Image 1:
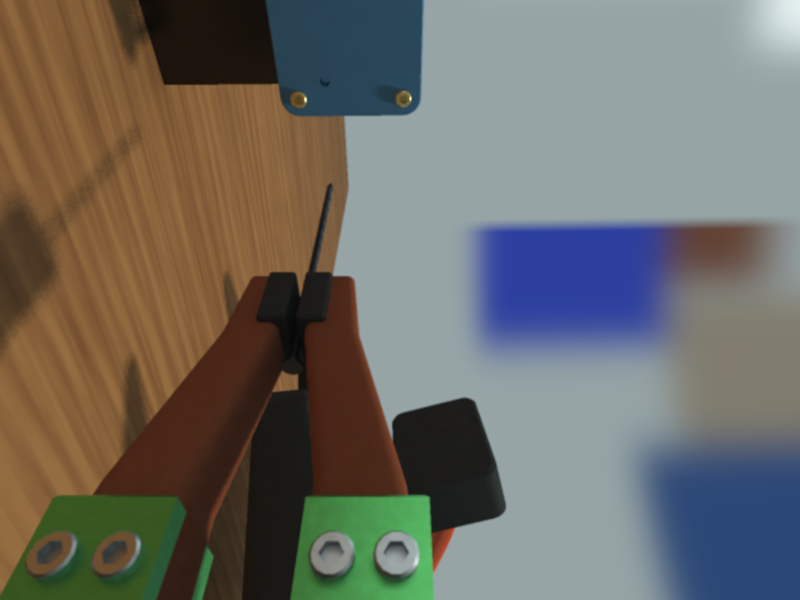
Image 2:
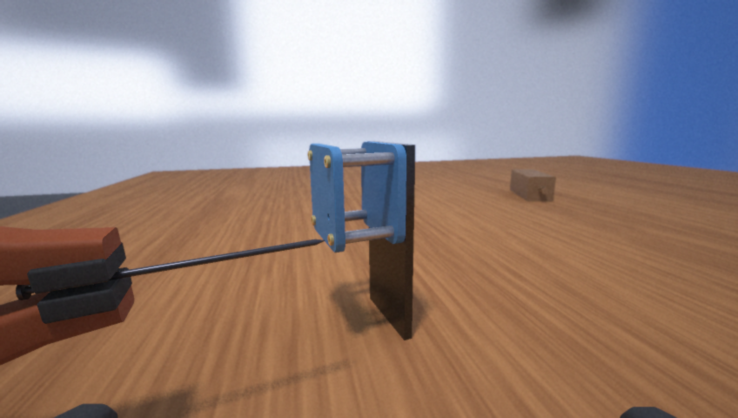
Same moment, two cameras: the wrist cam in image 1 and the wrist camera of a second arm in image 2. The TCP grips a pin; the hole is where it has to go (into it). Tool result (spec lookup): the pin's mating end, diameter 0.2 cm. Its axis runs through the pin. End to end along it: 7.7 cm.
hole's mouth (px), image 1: (324, 81)
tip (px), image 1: (331, 182)
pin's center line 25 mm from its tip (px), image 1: (321, 226)
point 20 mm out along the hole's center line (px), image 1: (318, 106)
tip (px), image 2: (324, 240)
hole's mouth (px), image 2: (328, 216)
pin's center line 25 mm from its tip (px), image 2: (243, 254)
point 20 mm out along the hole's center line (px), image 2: (278, 222)
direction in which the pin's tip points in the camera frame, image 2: [0.93, -0.13, 0.35]
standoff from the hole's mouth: 8.8 mm
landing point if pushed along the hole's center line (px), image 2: (350, 237)
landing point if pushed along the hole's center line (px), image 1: (333, 169)

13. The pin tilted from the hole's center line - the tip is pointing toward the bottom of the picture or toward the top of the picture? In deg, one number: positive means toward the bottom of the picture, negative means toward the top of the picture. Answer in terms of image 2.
-1.5

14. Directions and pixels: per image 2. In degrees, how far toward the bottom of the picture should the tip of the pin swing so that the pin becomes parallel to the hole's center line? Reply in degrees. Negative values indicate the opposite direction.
1.5

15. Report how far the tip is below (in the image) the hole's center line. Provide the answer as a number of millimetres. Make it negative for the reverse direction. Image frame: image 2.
8.4

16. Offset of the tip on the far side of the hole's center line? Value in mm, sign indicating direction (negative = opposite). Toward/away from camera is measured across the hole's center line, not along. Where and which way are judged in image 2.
-26.7
